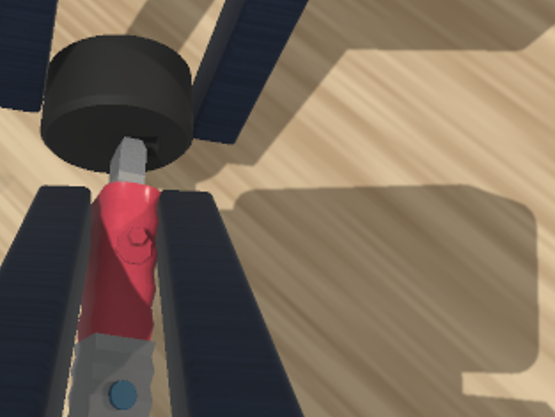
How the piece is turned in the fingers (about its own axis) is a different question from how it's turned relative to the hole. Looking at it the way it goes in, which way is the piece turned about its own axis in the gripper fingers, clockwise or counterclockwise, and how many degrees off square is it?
15° clockwise
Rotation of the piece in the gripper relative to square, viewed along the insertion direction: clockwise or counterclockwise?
Clockwise
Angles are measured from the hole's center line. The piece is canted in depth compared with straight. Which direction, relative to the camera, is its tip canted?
Toward the camera
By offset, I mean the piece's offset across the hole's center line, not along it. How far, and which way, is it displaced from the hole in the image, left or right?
3.8 mm left
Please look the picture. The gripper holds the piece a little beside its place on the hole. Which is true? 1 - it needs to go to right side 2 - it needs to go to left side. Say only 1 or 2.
1
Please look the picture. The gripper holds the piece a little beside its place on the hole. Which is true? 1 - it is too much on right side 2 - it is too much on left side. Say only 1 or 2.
2
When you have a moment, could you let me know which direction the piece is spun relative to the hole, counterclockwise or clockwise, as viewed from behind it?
Clockwise
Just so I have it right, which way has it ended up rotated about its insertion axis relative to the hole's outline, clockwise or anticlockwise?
Clockwise
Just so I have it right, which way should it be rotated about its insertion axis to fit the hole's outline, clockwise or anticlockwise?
Anticlockwise
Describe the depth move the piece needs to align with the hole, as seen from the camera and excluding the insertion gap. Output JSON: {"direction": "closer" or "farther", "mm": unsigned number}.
{"direction": "farther", "mm": 2.3}
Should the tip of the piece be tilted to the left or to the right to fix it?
The tip should be tilted to the left.
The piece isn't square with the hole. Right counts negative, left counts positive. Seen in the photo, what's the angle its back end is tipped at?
3°
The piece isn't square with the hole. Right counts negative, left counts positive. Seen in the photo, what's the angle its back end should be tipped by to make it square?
-3°
